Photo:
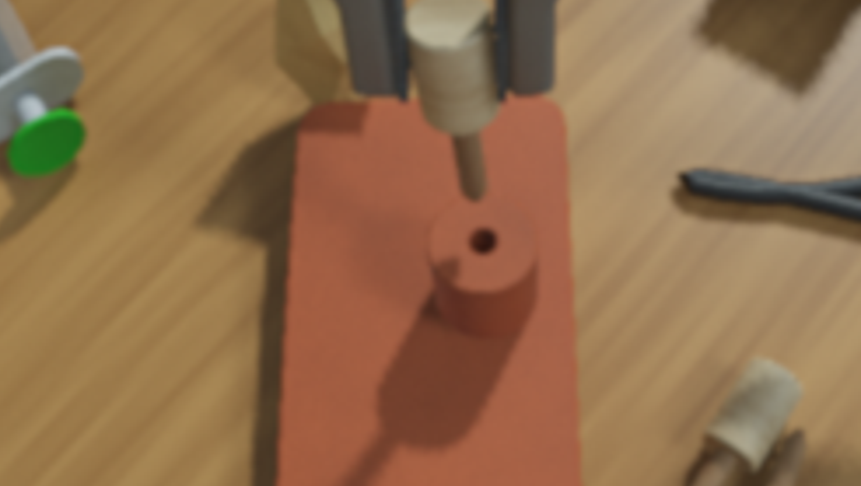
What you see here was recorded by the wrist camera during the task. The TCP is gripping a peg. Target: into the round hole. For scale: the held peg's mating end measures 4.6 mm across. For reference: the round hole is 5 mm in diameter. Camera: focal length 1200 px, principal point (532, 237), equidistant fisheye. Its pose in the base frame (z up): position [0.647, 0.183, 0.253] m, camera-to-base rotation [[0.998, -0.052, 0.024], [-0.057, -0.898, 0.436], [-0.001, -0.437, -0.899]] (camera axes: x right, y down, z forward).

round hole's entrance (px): (482, 241)
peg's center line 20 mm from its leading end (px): (462, 117)
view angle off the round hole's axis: 26°
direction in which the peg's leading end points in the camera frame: [0.06, 0.58, 0.81]
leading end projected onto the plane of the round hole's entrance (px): (477, 219)
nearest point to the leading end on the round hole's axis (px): (480, 220)
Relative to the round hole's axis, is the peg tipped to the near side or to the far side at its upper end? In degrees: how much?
far side, 10°
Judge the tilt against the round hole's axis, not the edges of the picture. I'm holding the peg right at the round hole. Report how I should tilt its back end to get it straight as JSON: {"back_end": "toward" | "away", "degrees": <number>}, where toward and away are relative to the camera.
{"back_end": "toward", "degrees": 10}
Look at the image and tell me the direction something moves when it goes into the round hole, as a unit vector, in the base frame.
[0.00, 0.00, -1.00]
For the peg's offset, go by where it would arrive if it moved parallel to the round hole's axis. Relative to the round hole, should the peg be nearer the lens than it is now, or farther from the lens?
Nearer
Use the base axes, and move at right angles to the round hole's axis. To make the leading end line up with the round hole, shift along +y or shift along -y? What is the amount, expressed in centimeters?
-y, 0.4 cm
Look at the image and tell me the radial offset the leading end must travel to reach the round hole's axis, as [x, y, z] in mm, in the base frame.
[0.7, -4.0, 0.0]
